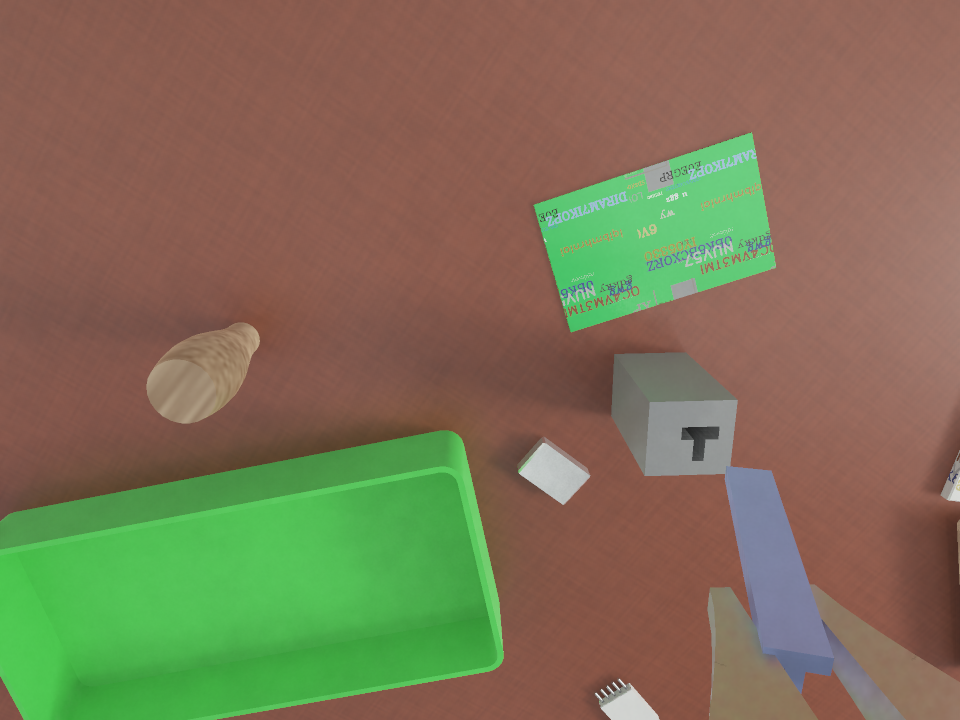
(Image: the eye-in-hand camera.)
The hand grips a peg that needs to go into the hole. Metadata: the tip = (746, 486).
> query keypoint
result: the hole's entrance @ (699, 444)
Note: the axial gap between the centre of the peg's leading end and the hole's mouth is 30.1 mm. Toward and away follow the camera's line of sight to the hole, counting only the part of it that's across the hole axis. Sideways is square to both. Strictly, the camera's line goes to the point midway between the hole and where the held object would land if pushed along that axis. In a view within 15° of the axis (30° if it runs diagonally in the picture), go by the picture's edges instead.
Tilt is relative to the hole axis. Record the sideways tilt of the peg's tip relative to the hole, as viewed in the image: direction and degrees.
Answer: Right, 13°

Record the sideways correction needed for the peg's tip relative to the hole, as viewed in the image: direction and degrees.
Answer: Left, 13°
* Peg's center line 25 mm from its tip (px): (758, 535)
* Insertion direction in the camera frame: [-0.02, -0.31, 0.95]
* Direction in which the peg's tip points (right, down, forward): [0.25, -0.33, 0.91]
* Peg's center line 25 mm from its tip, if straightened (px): (785, 534)
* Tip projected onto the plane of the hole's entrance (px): (709, 443)
